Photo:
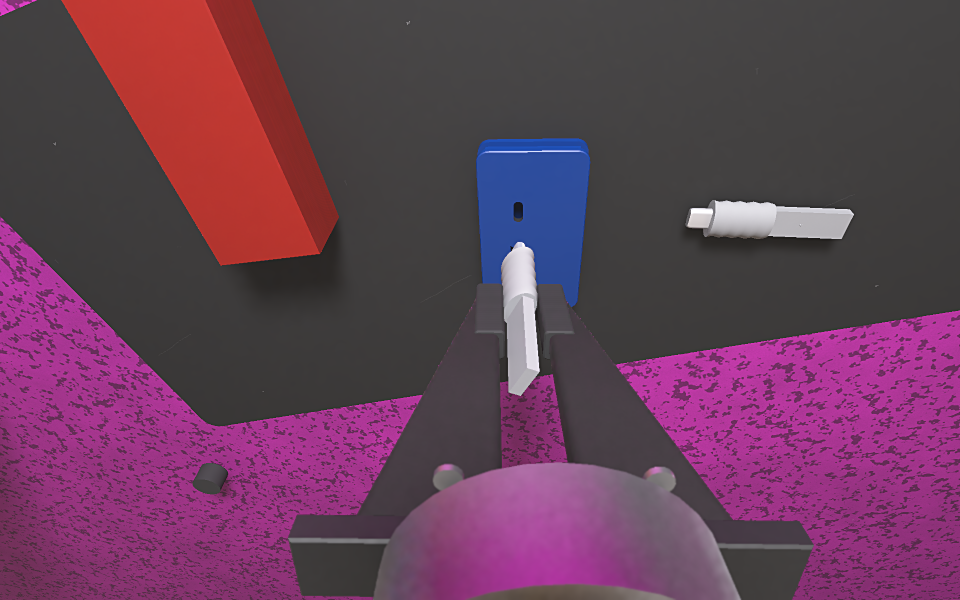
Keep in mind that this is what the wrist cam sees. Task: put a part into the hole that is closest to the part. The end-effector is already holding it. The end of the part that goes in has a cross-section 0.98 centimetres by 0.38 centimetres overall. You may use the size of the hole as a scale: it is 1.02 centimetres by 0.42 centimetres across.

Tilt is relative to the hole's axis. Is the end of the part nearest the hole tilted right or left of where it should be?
left

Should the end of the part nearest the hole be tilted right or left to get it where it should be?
right

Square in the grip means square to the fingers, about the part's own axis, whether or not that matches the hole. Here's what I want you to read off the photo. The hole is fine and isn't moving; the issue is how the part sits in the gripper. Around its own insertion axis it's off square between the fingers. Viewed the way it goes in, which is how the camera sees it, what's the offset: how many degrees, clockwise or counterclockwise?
24 degrees clockwise

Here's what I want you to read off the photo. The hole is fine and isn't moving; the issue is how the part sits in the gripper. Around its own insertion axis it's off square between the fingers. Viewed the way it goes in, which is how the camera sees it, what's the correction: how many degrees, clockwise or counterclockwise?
24 degrees counterclockwise

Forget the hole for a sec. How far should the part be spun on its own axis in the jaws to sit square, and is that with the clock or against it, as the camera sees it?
24 degrees against the clock

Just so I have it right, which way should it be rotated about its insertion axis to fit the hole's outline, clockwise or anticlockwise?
Anticlockwise

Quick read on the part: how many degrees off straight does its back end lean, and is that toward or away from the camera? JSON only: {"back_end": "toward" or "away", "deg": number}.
{"back_end": "away", "deg": 2}
